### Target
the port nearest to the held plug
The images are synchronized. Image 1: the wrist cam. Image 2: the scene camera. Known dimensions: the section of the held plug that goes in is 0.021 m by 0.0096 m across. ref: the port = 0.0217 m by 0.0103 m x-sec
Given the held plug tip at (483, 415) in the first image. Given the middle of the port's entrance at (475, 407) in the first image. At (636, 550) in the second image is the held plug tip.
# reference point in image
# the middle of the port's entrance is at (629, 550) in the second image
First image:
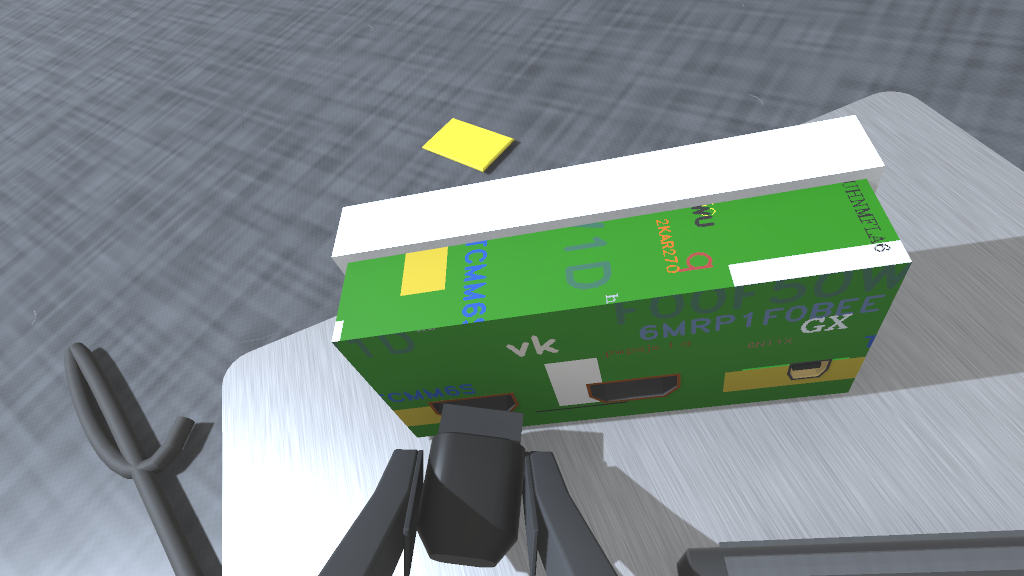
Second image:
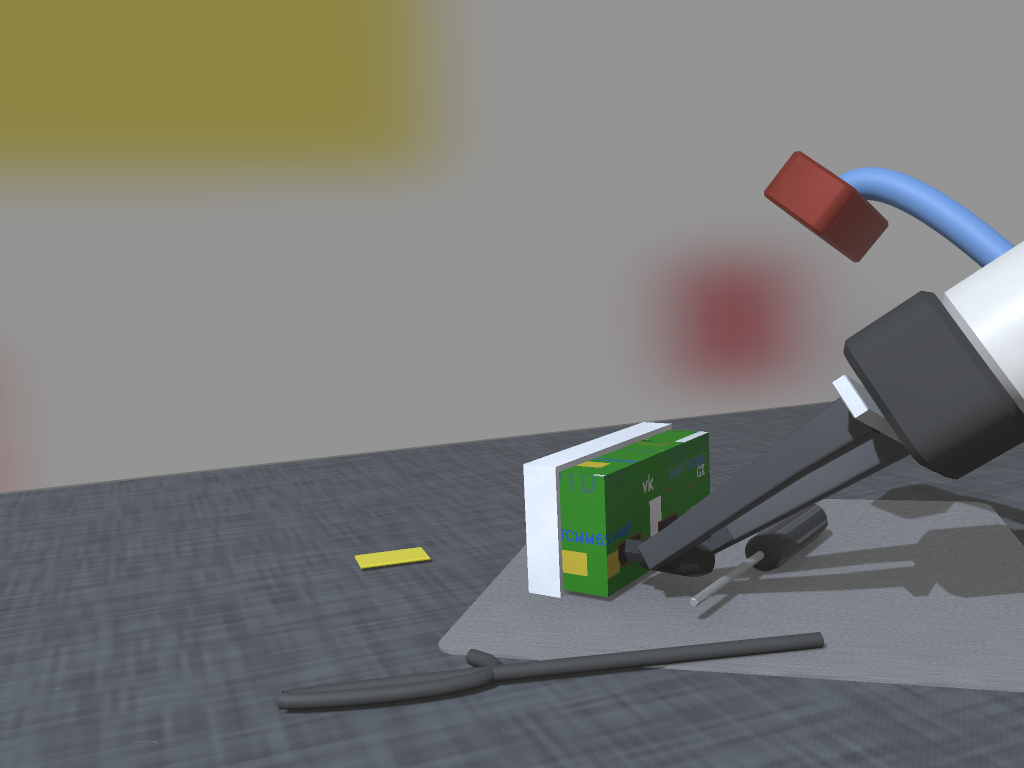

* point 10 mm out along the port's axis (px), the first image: (474, 442)
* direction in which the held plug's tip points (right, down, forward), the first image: [0.10, -0.80, 0.59]
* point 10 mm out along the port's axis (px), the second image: (649, 553)
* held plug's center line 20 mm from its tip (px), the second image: (674, 556)
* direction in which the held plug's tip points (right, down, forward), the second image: [-0.76, -0.04, 0.64]
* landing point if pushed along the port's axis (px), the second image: (631, 549)
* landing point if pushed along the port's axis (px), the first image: (483, 406)
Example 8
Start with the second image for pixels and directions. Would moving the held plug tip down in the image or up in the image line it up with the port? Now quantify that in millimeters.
0.6 mm down
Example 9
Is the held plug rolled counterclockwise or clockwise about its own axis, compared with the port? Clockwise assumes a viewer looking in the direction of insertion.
clockwise
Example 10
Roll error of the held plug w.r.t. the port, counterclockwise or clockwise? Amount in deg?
17 deg clockwise
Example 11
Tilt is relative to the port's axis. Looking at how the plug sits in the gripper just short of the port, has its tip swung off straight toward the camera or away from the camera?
Its tip has swung 6° away from the camera.
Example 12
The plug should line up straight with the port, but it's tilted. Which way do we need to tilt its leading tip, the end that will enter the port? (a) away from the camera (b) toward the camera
b
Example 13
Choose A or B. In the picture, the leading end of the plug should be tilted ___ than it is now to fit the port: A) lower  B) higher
A
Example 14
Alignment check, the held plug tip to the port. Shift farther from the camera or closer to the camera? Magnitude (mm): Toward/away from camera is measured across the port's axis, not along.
2.0 mm closer
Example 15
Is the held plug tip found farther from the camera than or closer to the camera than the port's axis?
farther
